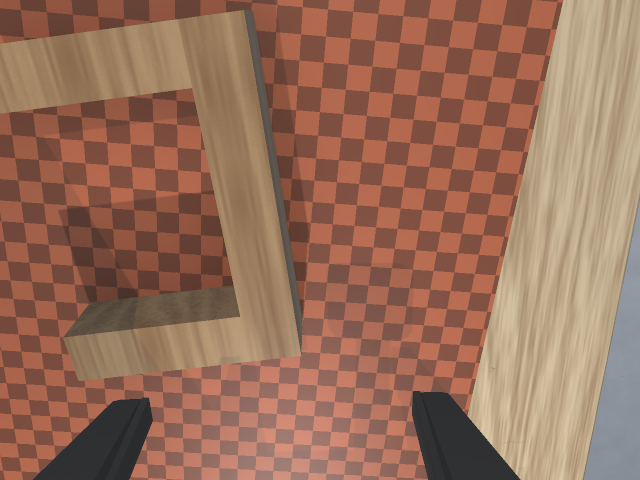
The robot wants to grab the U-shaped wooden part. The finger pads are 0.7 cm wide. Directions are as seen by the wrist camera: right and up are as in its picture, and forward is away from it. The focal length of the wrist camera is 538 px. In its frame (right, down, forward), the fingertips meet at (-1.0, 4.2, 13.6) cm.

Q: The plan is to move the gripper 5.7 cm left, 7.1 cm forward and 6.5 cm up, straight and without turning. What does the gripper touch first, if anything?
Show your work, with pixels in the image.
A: Path of the gripper's tip: (281, 405) to (147, 179)
Height above the table: 14.1 cm to 5.0 cm
Nothing is in the way.
Answer: Nothing
